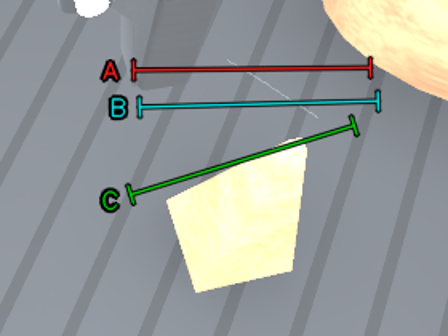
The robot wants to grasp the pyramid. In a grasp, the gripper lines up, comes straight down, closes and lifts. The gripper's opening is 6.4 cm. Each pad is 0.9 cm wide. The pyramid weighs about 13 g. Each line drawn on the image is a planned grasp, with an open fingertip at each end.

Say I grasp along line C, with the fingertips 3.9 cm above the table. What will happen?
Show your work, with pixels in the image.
Open fingertips: [130, 194] and [354, 125]
Way in: clear.
The fingers overlap it by 1.3 cm from their tips.
Width at the pads: 1.2 cm
Once gripped, the pads press on it about 15° from head-on.
Weight: about 13 g
Center of mass: [243, 215], 0.5 cm horizontally from the middle of where it's gripped
The pads can hold that.
Answer: It's held firmly, and lifts cleanly.
